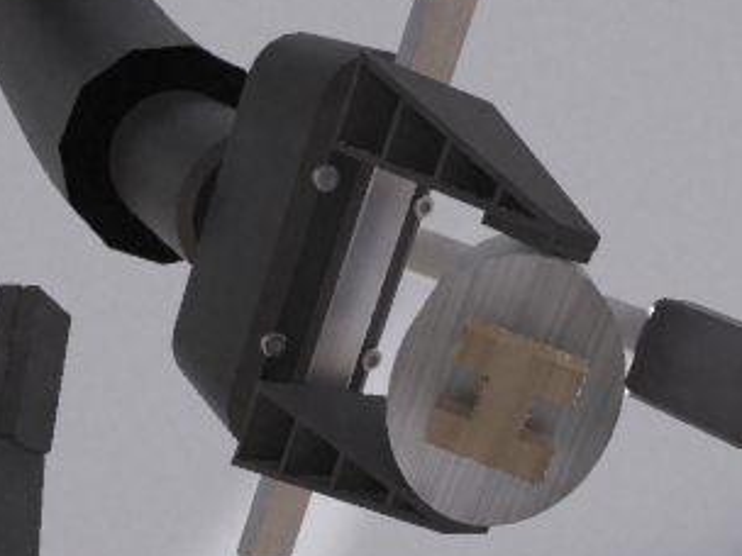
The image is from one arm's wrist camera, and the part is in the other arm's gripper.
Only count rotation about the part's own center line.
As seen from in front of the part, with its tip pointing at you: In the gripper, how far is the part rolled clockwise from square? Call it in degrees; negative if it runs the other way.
1
